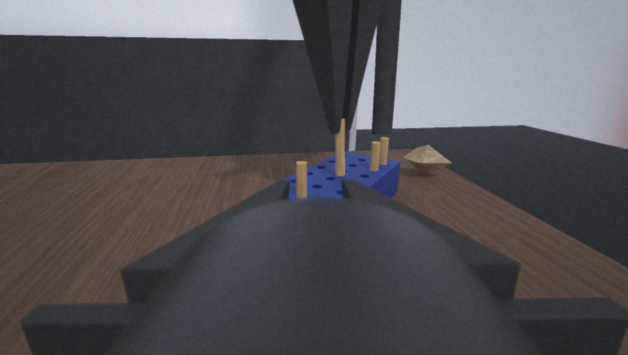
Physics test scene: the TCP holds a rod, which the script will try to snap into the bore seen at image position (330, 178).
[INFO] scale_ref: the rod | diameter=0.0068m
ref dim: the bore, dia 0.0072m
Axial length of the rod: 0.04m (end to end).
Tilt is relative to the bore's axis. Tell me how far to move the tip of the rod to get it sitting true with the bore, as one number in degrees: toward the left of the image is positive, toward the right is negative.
3°
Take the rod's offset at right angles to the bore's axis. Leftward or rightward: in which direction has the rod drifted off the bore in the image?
Rightward
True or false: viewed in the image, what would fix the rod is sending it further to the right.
False
